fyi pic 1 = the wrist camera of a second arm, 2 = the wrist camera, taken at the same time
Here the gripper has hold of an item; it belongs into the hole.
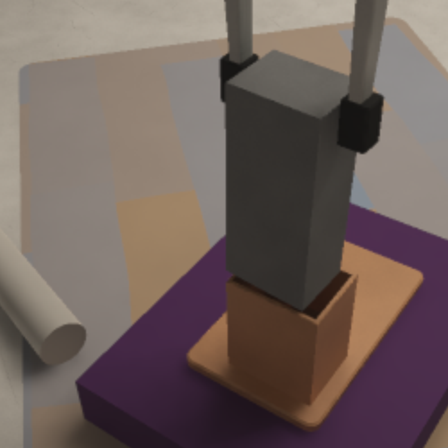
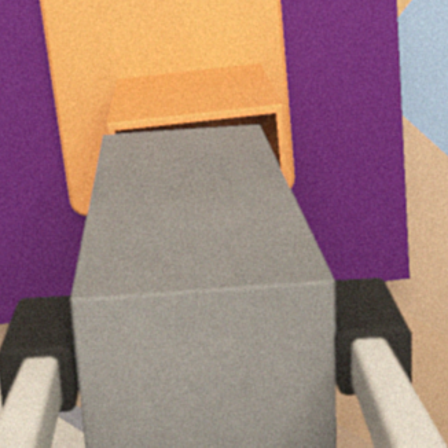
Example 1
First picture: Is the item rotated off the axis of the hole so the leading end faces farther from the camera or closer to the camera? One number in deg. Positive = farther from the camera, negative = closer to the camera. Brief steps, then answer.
If it were straight, the item would be seen about 46° from end-on
It's seen about 45° from end-on
Its back end leans 46 - 45 = 1° closer to the camera, so its leading end points farther from the camera
So: +1

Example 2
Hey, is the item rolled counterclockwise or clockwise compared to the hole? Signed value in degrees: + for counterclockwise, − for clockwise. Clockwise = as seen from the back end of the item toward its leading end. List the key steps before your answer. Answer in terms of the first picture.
Across its leading end, its midline runs from [246, 252] to [321, 291]
Matched to the hole, that would run from [244, 253] to [323, 289]
So it's rolled about 3° clockwise
So: -3

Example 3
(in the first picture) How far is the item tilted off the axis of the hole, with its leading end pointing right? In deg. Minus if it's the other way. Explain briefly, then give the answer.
Leading end at [282, 271]
50 mm back along its center line: [290, 151]
If it were straight, that would be at [287, 150]
The difference has a component of 3.0 px right
At about 3.38 px/mm, that's 3.0 / 3.38 = 0.9 mm
Its back end leans asin(0.9 / 50) = 1° that way, so its leading end points left
So: -1

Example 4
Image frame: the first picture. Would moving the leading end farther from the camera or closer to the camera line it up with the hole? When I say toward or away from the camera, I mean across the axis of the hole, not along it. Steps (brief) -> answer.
The first picture: leading end at [282, 271], hole at [292, 277]
The second picture: leading end at [184, 185], hole at [201, 179]
Let g be the gap along the axis, d the offset away from the first picture's camera, and s the offset to the right in the first picture
s ≈ -3.2 mm
In the first picture it looks 2.1 mm out along the axis: 0.71 g + 0.7 d + 0.01 s = 2.1
In the second picture it looks 0.6 mm out along the axis: 0.32 g - 0.83 d - 0.45 s = 0.6
Solving: g = 1.5 mm, d = 1.6 mm
So: closer
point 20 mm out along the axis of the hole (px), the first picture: [294, 233]
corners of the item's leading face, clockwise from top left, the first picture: [225, 270], [265, 234], [340, 271], [302, 311]
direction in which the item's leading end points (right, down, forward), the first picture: [0.03, 0.73, 0.69]
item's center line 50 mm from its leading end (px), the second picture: [197, 293]
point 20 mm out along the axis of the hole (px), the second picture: [206, 214]
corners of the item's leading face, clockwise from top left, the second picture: [102, 134], [259, 124], [263, 233], [111, 244]
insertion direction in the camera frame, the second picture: [-0.04, -0.25, 0.97]
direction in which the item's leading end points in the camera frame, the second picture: [-0.06, -0.25, 0.97]
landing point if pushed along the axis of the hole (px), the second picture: [184, 182]
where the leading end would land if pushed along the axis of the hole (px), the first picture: [282, 274]
